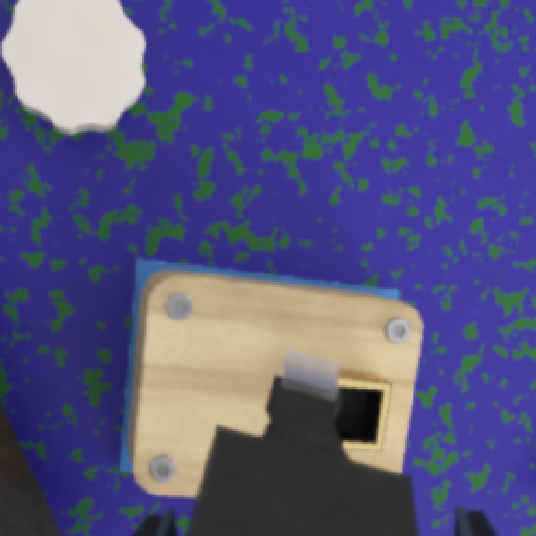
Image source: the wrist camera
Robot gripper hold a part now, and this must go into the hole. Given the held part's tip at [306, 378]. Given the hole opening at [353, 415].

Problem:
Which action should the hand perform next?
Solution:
Tilt the part's back end 15 degrees right and 13 degrees up in the image, pivoting on its leading end. Turn it 7 degrees counterclockwise, as seen from its back end. Shift the part 9 mm right and 8 mm down in the image. Then guide it straight in.
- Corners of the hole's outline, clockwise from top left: [330, 384], [384, 389], [376, 444], [322, 440]
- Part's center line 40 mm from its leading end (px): [295, 496]
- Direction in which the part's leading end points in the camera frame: [0.03, -0.45, 0.89]
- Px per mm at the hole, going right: 5.3
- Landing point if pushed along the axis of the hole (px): [303, 375]
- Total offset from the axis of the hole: 12 mm
